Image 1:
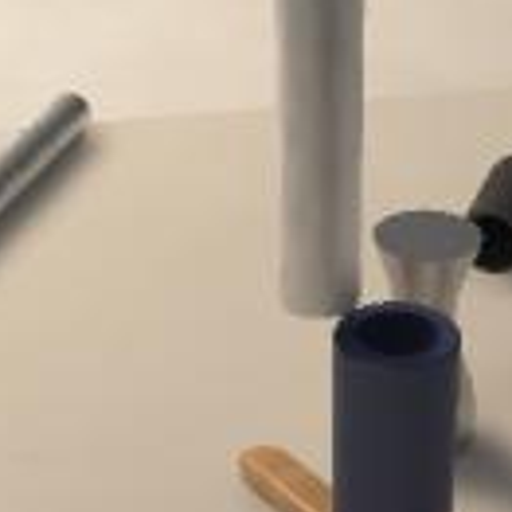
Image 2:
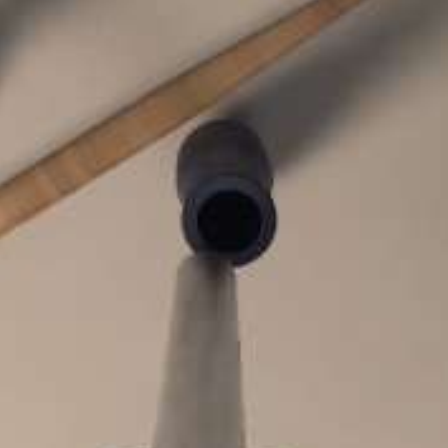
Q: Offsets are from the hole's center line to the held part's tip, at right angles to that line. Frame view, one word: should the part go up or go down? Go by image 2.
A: up

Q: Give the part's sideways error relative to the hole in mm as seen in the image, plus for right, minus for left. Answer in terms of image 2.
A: -4.3 mm

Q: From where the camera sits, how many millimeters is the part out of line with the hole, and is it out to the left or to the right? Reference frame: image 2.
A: 4.3 mm, to the left
